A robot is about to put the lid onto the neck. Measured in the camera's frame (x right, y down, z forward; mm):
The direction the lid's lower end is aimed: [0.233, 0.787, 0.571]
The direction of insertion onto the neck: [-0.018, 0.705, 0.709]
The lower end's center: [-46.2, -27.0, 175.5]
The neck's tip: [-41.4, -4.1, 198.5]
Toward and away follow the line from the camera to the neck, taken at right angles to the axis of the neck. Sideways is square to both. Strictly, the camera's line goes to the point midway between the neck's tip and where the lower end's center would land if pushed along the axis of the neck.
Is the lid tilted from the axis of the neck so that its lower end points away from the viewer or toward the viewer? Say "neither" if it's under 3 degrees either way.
Toward
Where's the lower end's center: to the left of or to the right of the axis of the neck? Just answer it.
Left
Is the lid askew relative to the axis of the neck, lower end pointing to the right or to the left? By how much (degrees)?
11.3 degrees right
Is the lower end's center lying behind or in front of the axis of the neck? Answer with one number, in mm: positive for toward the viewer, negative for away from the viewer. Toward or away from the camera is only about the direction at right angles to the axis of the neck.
-2
